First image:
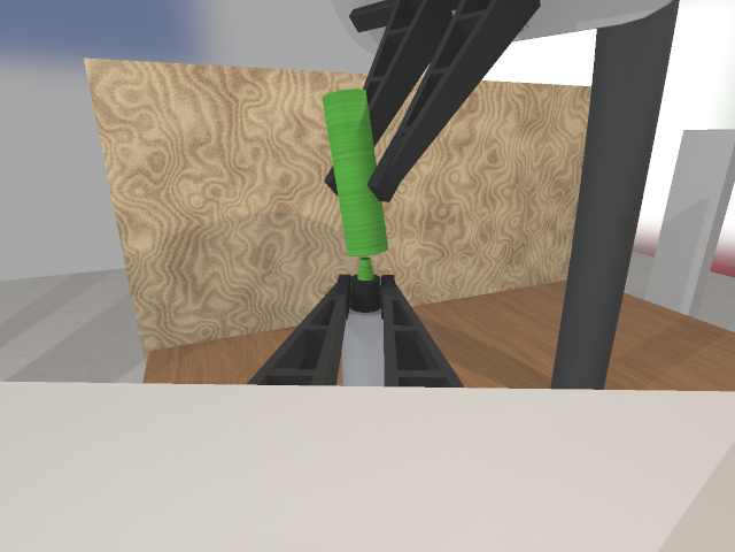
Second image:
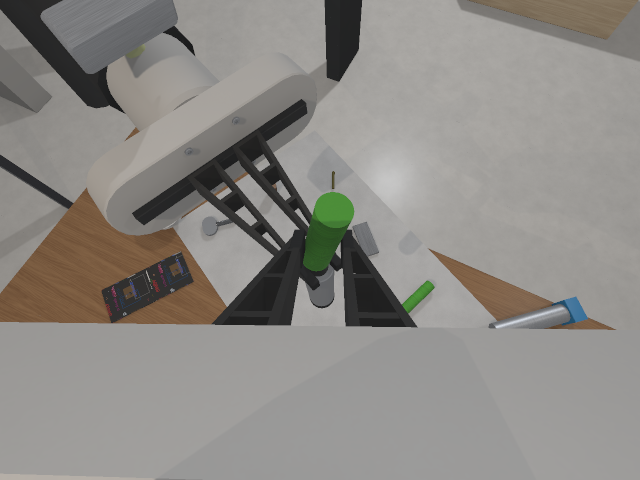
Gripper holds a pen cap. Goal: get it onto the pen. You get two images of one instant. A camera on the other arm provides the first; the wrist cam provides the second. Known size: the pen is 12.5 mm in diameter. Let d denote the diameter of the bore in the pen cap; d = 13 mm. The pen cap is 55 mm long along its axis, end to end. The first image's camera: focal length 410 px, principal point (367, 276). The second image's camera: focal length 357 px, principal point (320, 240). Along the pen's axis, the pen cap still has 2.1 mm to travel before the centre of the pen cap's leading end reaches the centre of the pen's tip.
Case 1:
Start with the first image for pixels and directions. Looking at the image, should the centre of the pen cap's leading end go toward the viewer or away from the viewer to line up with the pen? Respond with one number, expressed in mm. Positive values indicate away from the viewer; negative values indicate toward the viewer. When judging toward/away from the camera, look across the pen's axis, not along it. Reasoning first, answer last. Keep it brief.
The first image: leading end at (368, 252), pen at (365, 258)
The second image: leading end at (315, 257), pen at (316, 255)
Let g be the gap along the axis, d the offset away from the first image's camera, and s the offset to the right in the first image
s ≈ 1.0 mm
In the first image it looks 2.4 mm out along the axis: 0.96 g + 0.27 d = 2.4
In the second image it looks -0.8 mm out along the axis: 0.32 g - 0.8 d - 0.52 s = -0.8
Solving: g = 2.2 mm, d = 1.2 mm
Final answer: -1.2
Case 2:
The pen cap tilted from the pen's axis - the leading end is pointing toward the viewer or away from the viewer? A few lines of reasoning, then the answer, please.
If it were straight, the pen cap would be seen about 75° from end-on
It's seen about 81° from end-on
Its rear end leans 81 - 75 = 6° away from the viewer, so its leading end points toward the viewer
Final answer: toward
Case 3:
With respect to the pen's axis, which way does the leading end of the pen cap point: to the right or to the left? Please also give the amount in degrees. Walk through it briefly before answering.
Leading end at (368, 252)
50 mm back along its center line: (346, 110)
If it were straight, that would be at (367, 107)
The difference has a component of 21.7 px to the left
At about 2.94 px/mm, that's 21.7 / 2.94 = 7.4 mm
Its rear end leans asin(7.4 / 50) = 9° that way, so its leading end points to the right
Final answer: 9 deg right
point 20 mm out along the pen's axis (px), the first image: (365, 204)
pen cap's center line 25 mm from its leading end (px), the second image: (322, 239)
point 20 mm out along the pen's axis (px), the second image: (314, 242)
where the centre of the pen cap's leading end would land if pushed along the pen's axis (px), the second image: (316, 258)
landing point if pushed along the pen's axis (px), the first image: (368, 257)
